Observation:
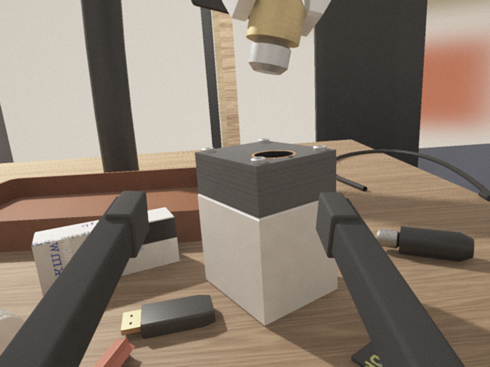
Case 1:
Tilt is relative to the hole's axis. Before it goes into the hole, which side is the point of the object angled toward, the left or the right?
It's angled toward the left.
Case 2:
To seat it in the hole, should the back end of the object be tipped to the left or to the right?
left
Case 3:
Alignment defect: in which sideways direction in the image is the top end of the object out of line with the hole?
Right
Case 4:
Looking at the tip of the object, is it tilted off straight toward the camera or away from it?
Toward
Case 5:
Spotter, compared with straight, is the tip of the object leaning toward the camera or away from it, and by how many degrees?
Toward the camera, 4°
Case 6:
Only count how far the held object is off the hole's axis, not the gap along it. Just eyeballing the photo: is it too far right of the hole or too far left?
It's too far left.
